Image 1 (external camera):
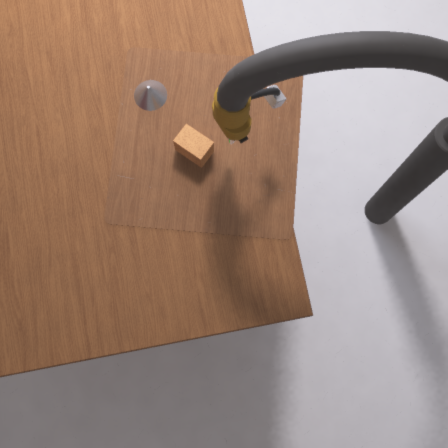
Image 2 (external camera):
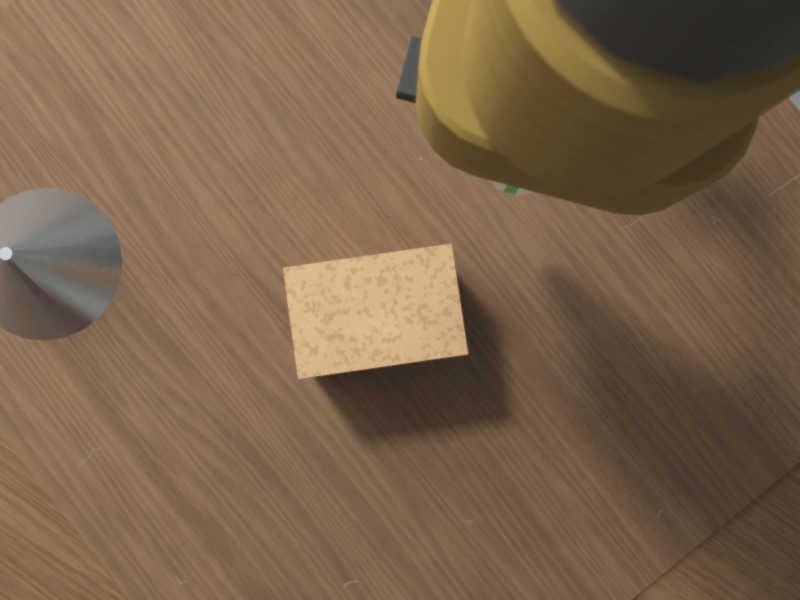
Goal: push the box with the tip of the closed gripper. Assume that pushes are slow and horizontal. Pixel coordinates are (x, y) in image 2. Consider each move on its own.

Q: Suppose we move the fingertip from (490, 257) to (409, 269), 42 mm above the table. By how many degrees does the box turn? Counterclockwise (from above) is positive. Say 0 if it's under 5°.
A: 18

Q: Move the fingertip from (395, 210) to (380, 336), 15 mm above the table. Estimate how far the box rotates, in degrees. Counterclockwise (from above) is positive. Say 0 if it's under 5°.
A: -23

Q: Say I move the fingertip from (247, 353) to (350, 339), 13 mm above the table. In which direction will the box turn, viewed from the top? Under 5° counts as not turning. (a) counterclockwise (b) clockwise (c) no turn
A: a

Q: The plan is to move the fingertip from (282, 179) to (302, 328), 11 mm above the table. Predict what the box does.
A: It slides, and turns counterclockwise by about 35° (seen from above).

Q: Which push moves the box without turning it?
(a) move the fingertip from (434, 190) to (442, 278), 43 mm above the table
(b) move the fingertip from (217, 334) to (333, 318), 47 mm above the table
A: (b)
